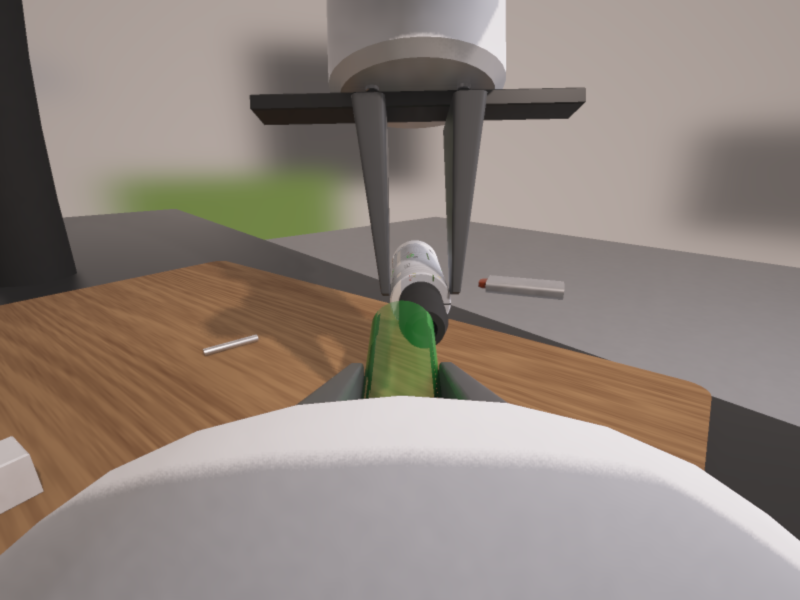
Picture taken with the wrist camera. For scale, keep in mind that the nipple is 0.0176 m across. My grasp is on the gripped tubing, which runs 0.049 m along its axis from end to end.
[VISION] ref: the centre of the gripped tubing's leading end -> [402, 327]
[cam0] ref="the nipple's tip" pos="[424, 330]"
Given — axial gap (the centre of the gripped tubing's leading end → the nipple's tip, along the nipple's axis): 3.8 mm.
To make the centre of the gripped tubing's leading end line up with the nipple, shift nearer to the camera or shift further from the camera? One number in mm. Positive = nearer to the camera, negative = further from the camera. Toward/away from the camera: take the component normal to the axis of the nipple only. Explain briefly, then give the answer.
Leading end at [402, 327], nipple at [424, 330]
Gap along the axis ≈ 3.8 mm
Pushed straight on, it lands at [402, 323]
Its miss has a component of 8.8 px nearer to the camera
Scale that way ≈ 2.76 px/mm
Offset = 8.8 / 2.76 = 3.2 mm
Answer: -3.2
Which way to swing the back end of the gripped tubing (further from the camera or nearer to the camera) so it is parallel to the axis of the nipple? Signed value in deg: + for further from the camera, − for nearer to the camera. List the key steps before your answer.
Leading end at [402, 327]
30 mm back along its center line: [401, 388]
If it were straight, that would be at [403, 373]
The difference has a component of 15.3 px further from the camera
At about 3.43 px/mm, that's 15.3 / 3.43 = 4.5 mm
Its back end leans asin(4.5 / 30) = 9° that way, so its leading end points nearer to the camera
Answer: -9
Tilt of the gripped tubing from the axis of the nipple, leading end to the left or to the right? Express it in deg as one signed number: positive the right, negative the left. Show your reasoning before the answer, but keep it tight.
Leading end at [402, 327]
30 mm back along its center line: [401, 388]
If it were straight, that would be at [403, 373]
The difference has a component of 2.9 px to the left
At about 3.88 px/mm, that's 2.9 / 3.88 = 0.7 mm
Its back end leans asin(0.7 / 30) = 1° that way, so its leading end points to the right
Answer: 1
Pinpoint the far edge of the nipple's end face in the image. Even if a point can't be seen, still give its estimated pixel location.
[426, 348]
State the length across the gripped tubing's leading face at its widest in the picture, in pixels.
62 px
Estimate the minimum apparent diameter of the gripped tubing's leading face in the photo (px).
53 px
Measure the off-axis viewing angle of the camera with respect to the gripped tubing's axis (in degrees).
31 degrees
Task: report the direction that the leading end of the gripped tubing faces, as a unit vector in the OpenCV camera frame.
[0.01, -0.46, 0.89]
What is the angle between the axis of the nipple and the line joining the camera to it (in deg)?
23 degrees
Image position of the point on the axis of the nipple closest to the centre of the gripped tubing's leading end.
[425, 334]
